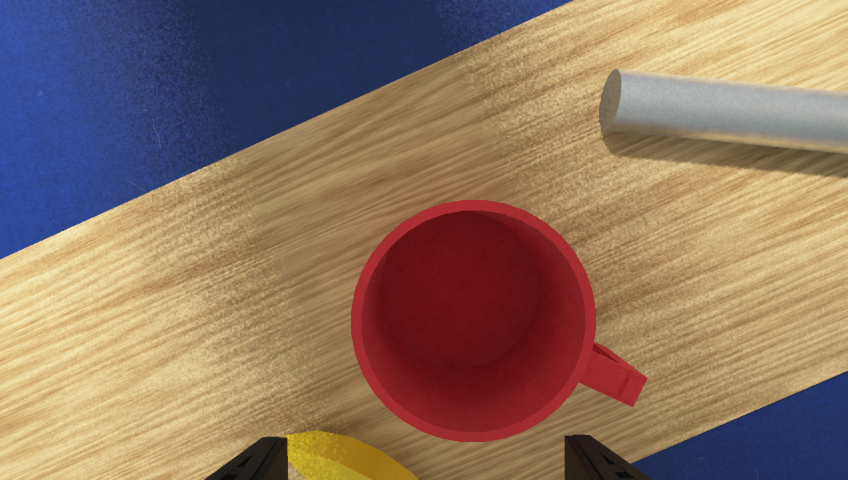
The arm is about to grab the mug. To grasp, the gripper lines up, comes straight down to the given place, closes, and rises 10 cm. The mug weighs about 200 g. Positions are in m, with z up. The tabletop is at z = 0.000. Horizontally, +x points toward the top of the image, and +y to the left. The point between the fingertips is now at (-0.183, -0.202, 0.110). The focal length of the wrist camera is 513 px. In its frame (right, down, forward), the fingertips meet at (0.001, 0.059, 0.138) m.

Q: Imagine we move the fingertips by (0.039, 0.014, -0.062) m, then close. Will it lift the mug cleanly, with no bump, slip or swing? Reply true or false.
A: true
